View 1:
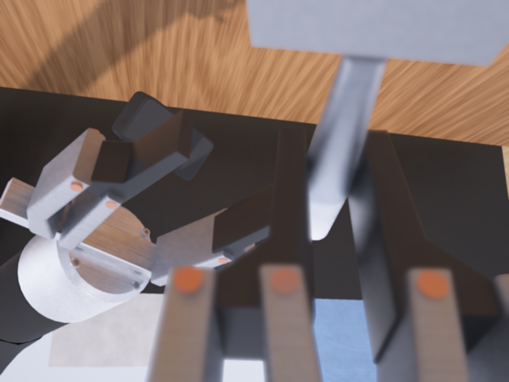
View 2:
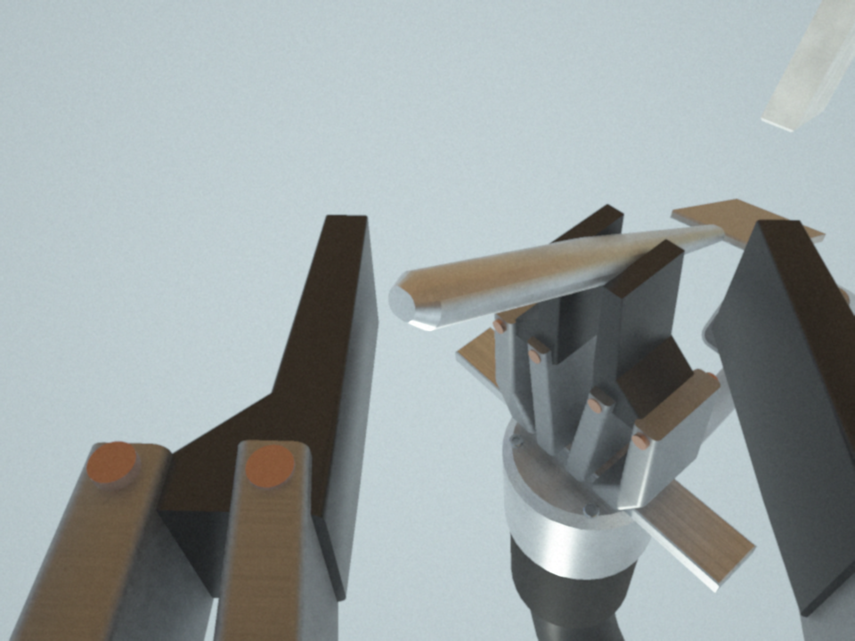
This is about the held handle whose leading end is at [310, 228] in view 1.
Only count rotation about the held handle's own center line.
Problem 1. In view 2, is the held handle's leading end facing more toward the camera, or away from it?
Toward
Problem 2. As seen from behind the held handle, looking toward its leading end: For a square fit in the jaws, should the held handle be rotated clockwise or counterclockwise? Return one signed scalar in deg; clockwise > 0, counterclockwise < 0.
-6
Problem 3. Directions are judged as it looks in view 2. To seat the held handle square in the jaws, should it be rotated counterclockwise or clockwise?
Clockwise
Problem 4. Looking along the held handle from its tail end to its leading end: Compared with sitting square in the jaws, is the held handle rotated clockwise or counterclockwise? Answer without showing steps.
Clockwise
